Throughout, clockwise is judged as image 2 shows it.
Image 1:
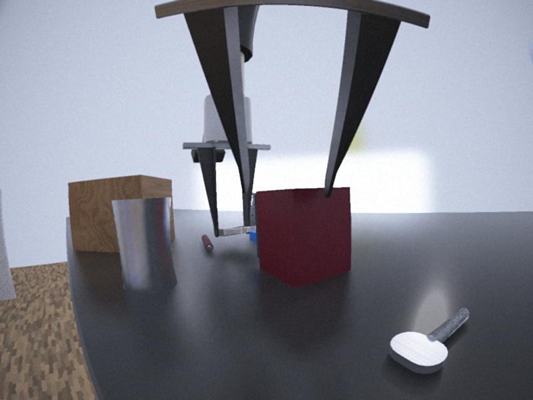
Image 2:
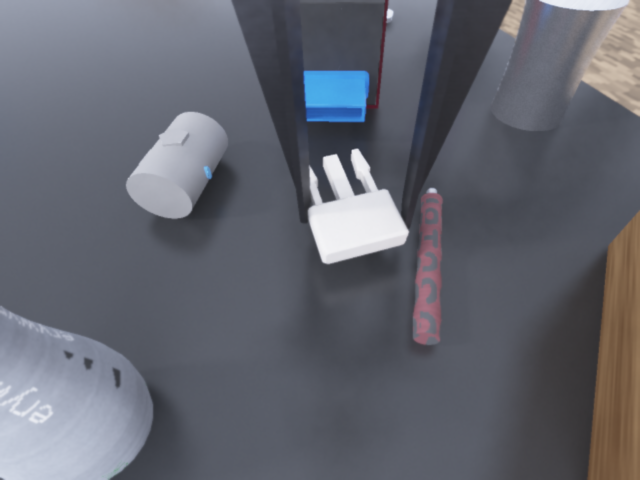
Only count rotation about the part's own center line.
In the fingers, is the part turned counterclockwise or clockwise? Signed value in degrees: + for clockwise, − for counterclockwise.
2
